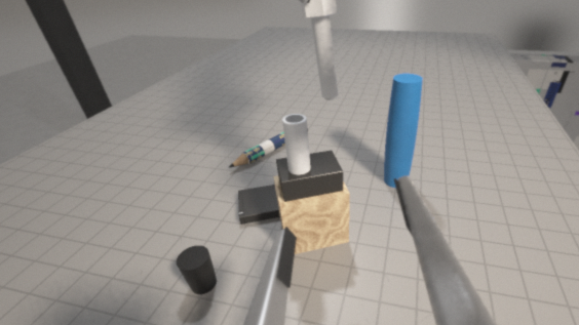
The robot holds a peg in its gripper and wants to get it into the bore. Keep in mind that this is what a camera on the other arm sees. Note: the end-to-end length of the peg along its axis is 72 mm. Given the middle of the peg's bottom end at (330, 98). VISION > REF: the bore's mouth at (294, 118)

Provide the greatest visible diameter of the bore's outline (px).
18

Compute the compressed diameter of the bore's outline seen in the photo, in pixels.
8

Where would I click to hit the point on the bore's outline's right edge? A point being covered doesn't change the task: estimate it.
(303, 118)

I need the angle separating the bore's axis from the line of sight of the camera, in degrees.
64.7

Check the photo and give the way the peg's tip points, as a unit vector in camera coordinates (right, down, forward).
[0.12, 0.84, 0.53]

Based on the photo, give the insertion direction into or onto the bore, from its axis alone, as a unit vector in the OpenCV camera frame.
[0.02, 0.81, 0.59]

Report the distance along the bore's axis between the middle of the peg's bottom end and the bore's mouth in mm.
14 mm

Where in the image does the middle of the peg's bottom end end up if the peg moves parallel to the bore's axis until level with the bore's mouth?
(330, 119)

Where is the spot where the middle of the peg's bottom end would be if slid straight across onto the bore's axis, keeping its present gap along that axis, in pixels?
(292, 97)

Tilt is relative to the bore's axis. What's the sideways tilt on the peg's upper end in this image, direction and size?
Left, 5.3°

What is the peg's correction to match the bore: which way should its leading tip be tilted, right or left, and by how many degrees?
Left, 5.3 degrees

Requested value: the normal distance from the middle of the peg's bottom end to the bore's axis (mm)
24
